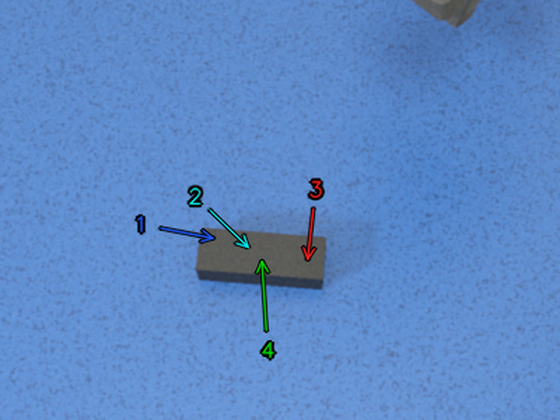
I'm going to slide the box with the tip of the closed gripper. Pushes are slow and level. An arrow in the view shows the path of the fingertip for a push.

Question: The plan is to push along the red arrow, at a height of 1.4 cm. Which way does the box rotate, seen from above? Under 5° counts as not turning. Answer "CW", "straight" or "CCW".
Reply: CW
